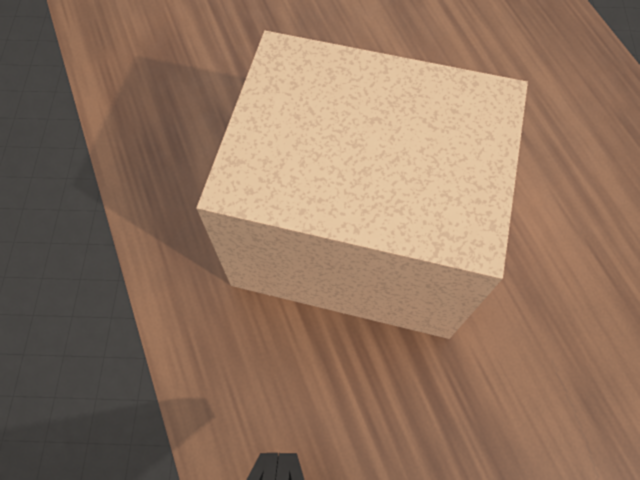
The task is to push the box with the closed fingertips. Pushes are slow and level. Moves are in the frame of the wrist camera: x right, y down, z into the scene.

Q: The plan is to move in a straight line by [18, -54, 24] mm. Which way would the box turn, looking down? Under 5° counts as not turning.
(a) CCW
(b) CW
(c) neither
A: c
